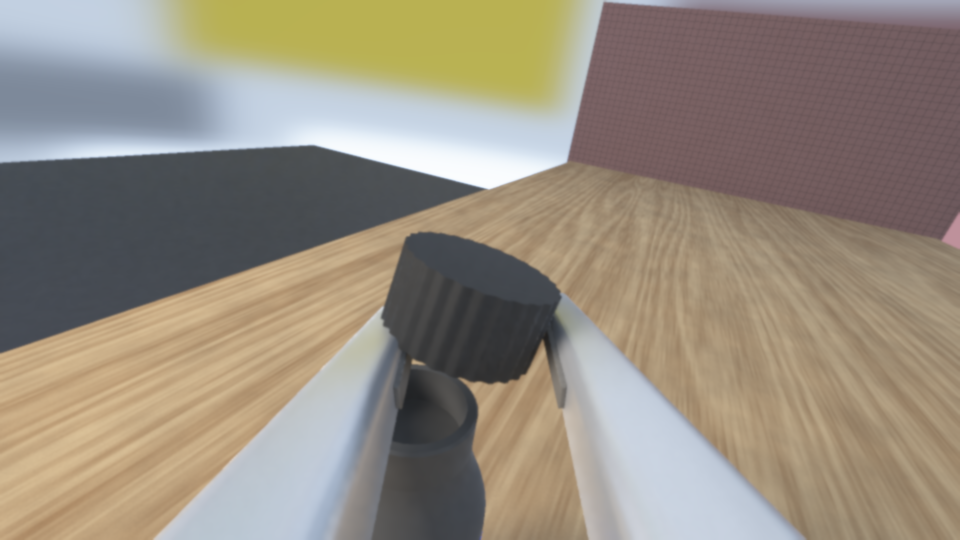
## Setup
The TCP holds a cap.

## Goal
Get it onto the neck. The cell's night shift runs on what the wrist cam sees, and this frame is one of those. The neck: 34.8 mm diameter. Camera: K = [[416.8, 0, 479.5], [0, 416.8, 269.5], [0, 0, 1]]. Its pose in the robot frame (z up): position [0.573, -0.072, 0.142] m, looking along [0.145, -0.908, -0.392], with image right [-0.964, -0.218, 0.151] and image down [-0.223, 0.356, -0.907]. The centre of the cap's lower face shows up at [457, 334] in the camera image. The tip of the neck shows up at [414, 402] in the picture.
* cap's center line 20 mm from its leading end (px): [484, 266]
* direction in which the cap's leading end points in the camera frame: [-0.34, 0.89, 0.29]

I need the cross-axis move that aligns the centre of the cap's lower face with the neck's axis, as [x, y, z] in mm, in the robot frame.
[7.4, 7.4, 0.0]

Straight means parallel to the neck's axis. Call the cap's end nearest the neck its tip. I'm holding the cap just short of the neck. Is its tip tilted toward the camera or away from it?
Toward the camera.

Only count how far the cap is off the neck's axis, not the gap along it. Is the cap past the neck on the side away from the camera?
Yes

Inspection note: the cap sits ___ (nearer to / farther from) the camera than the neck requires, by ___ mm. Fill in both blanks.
Farther from, 5.5 mm

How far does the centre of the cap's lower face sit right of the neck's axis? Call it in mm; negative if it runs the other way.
+8.9

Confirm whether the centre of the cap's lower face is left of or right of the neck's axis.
right
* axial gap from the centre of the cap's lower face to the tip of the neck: 19.2 mm

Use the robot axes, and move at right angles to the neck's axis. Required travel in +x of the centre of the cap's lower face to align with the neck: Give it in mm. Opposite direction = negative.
+7.4

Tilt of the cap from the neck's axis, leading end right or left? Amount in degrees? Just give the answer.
left, 11.4 deg

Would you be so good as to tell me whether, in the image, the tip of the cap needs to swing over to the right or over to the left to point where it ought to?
It needs to swing 11.4° over to the right.

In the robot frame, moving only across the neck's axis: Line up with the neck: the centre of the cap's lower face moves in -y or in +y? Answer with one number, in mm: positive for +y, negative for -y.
+7.4
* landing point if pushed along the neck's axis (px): [448, 392]
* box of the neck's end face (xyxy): [349, 363, 476, 452]

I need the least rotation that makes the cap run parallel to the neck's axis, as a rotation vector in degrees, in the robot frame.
[-7, 10, 0]
